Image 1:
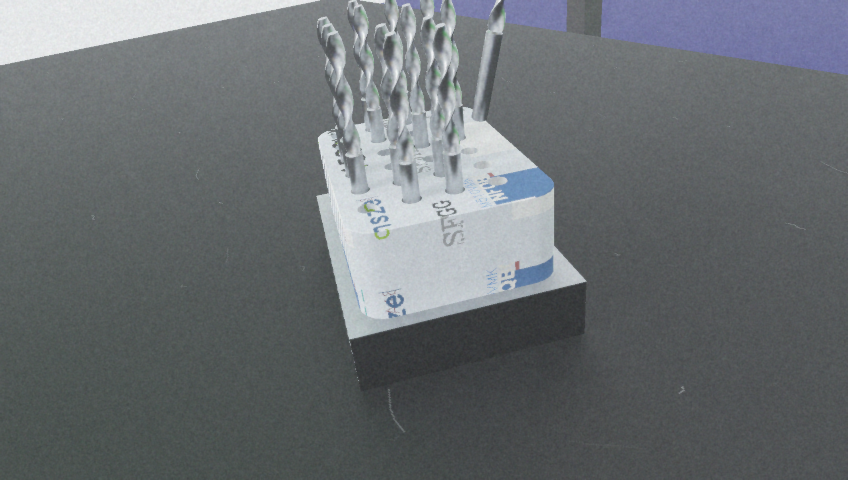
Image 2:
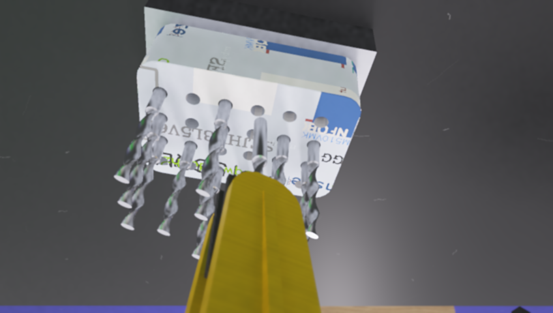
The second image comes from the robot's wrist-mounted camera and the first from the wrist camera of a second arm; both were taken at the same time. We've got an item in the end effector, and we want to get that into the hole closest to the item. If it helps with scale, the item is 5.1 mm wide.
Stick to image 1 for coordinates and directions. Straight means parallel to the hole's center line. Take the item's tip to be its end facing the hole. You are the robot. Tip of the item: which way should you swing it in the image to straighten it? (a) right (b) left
a
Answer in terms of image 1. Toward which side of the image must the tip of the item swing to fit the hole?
Right
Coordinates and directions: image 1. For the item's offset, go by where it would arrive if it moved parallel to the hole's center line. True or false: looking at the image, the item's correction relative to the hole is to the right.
False
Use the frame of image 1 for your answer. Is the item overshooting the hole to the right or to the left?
right
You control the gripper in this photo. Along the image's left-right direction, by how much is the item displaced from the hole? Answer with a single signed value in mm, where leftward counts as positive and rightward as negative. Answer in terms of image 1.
-4 mm
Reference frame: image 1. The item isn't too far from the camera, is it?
No, it isn't.
